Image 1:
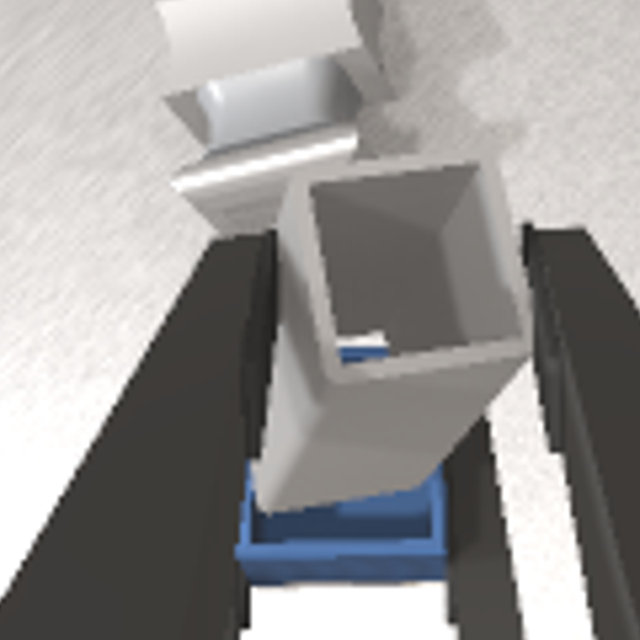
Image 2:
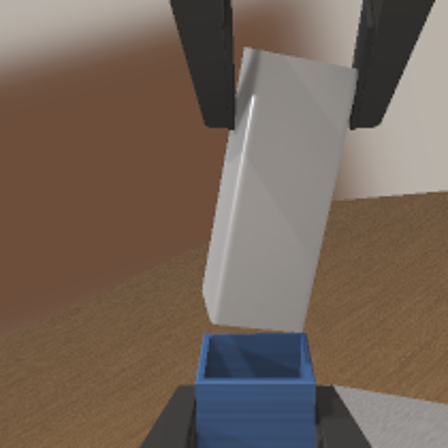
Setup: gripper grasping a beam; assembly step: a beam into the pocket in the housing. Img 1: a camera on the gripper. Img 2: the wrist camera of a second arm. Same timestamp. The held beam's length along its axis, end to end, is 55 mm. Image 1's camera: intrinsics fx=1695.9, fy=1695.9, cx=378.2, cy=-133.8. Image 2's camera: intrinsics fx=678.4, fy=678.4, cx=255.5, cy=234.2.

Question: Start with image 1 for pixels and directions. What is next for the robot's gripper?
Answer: Tilt the beam's tail end 11 degrees left, pivoting on its leading end. Roll it 10 degrees clockwise, as seen from its tail end. Move the beam 1.1 mm right and 1.6 mm down in the image. Then slide it straight in.

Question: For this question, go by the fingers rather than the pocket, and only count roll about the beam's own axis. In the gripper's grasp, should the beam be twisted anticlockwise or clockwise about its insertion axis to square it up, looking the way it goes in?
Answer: Clockwise

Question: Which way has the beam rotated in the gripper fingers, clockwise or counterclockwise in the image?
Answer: Counterclockwise
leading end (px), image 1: (328, 413)
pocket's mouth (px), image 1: (341, 447)
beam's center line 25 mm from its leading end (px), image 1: (362, 353)
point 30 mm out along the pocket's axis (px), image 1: (330, 383)
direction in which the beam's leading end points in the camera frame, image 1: [-0.17, 0.52, 0.84]
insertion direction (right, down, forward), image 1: [0.02, 0.52, 0.85]
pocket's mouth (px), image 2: (255, 355)
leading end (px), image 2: (250, 309)
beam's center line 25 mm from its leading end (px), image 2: (271, 201)
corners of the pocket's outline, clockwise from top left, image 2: (209, 335), (300, 335), (307, 378), (203, 378)
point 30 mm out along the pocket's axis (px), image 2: (255, 225)
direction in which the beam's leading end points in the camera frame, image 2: [-0.18, 0.95, 0.26]
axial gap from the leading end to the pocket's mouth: 10.3 mm
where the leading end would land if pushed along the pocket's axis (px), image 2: (250, 352)
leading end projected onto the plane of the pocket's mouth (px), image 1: (332, 434)

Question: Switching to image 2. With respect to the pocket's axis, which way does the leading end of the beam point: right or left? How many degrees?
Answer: 11 degrees left
